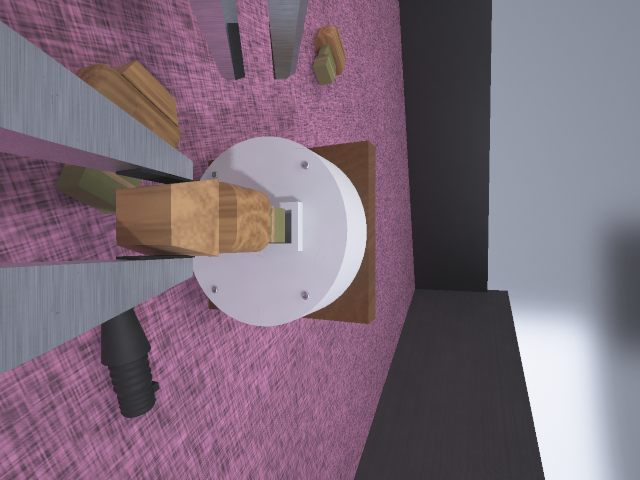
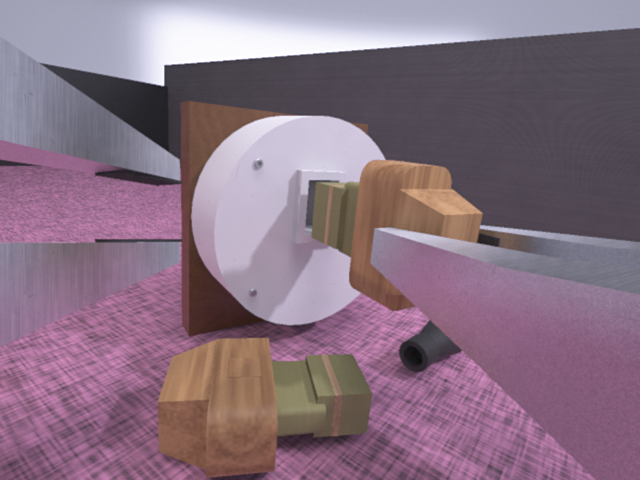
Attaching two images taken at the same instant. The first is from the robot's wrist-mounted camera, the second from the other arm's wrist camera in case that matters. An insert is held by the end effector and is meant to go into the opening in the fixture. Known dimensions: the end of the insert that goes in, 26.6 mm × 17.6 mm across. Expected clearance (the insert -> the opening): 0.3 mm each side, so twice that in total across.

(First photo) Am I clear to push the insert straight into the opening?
Yes. It's lined up and straight, so slide it straight in.
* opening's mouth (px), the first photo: (269, 227)
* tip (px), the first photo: (264, 226)
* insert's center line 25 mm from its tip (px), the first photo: (235, 223)
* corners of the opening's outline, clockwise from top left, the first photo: (249, 211), (291, 209), (291, 243), (249, 243)
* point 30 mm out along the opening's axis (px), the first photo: (235, 223)
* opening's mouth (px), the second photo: (322, 207)
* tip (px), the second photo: (328, 209)
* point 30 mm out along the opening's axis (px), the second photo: (360, 220)
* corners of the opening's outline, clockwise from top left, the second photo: (308, 179), (339, 180), (334, 232), (304, 235)
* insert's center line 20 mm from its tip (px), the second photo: (353, 218)
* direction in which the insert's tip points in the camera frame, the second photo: [-0.55, -0.26, 0.79]
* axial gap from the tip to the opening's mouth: 0.53 cm
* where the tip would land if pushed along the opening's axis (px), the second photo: (321, 207)
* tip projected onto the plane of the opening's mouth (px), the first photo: (269, 226)

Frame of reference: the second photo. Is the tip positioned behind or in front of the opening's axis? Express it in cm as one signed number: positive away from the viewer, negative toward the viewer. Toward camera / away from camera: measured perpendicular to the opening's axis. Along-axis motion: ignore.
-0.01
